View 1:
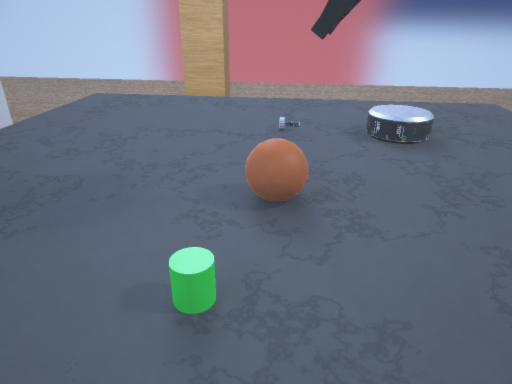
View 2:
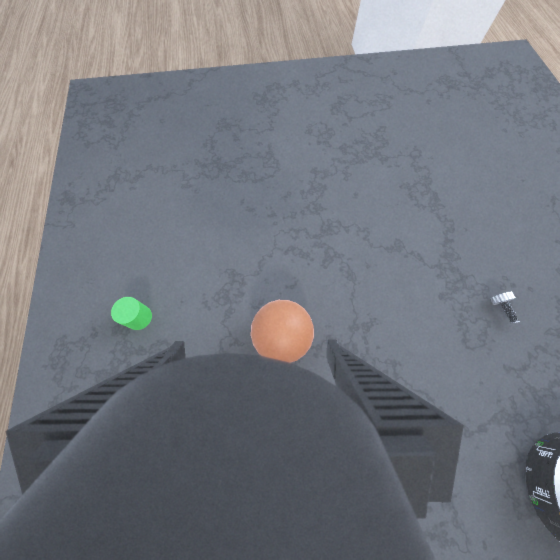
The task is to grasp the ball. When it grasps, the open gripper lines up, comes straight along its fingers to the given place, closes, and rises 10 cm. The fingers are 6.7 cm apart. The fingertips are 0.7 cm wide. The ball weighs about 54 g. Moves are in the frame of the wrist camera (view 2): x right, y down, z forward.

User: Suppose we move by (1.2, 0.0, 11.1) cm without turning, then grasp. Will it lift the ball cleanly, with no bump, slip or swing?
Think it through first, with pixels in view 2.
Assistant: Open fingertips: (241, 318) and (319, 317)
Their height above the table: 3.7 cm
Way in: clear.
The fingers overlap it by 2.3 cm from their tips.
Width at the pads: 5.1 cm
Once gripped, the pads press on it about 20° from head-on.
Weight: about 54 g
Center of mass: (282, 331)
The pads can hold that.
Answer: Yes

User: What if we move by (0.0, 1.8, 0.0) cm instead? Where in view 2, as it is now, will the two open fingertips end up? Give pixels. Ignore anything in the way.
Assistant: (185, 387) and (326, 385)

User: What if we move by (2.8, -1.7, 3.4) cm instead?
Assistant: (251, 307) and (364, 306)

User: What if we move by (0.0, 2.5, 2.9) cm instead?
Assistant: (202, 380) and (318, 379)

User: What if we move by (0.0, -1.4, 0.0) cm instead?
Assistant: (185, 319) and (326, 318)
